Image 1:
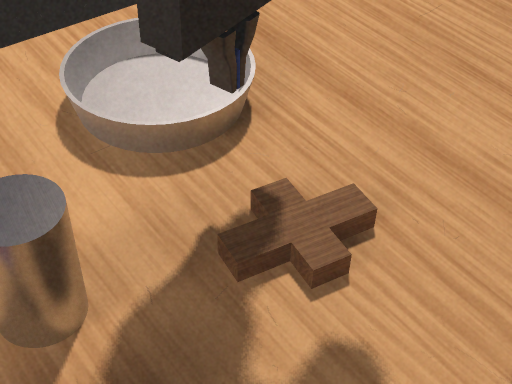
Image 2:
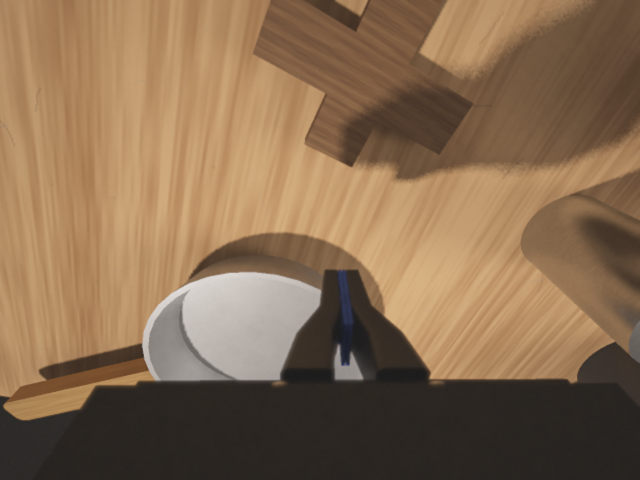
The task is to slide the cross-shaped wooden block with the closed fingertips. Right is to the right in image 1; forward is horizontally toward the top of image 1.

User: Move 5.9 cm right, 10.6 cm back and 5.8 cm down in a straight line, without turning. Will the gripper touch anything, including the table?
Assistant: No.
